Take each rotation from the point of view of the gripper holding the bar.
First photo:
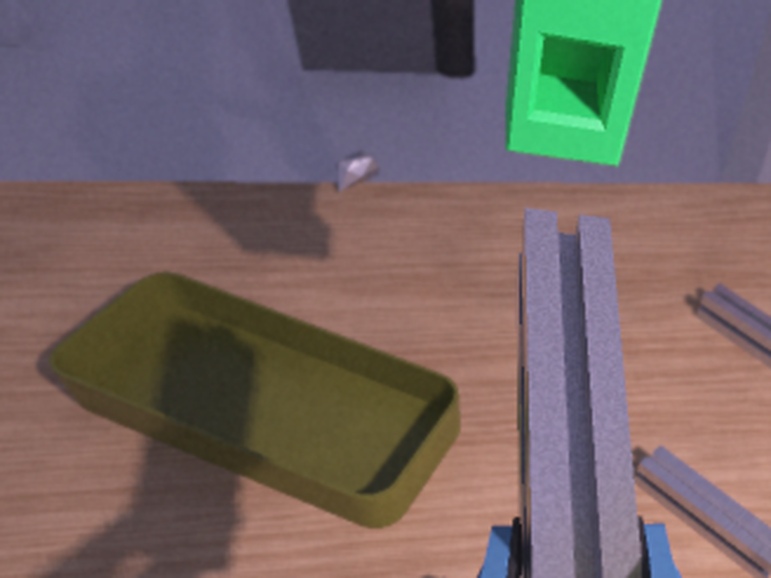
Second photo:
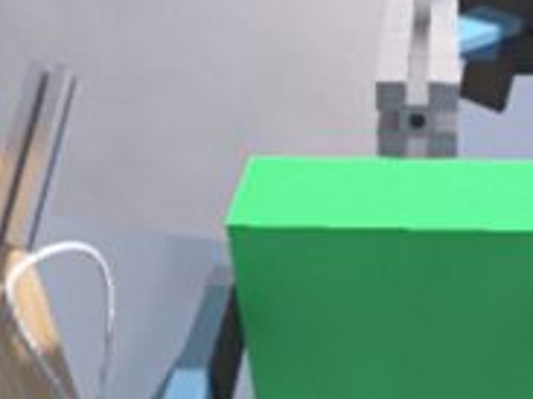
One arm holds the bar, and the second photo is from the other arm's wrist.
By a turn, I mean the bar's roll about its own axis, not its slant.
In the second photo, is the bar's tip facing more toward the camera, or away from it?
Toward
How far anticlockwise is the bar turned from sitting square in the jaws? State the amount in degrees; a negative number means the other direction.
-11
